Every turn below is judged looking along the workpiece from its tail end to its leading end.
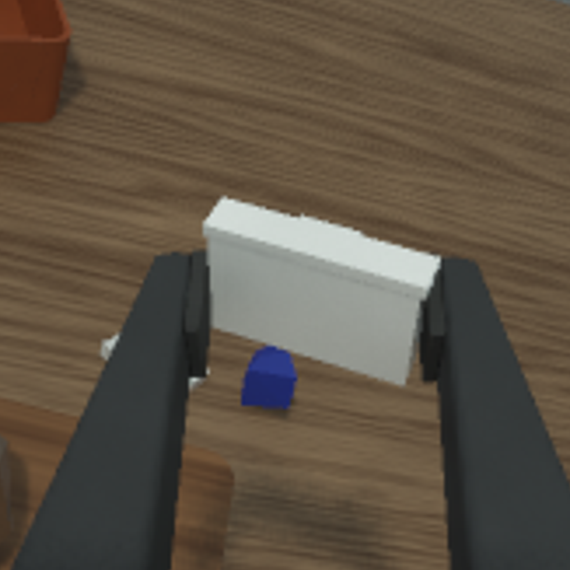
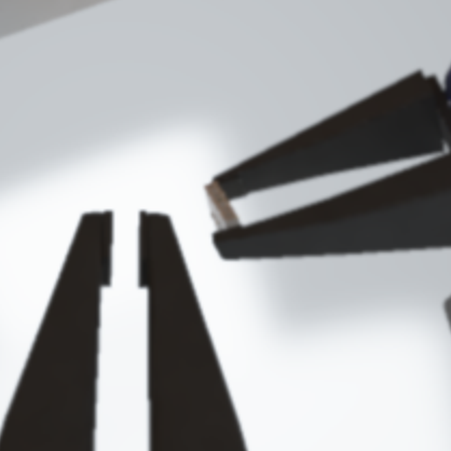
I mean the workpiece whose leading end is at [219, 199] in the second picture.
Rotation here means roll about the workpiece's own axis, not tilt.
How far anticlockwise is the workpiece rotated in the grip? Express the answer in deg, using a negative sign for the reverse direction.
-19

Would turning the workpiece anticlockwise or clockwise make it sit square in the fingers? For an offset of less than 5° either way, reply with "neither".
Anticlockwise
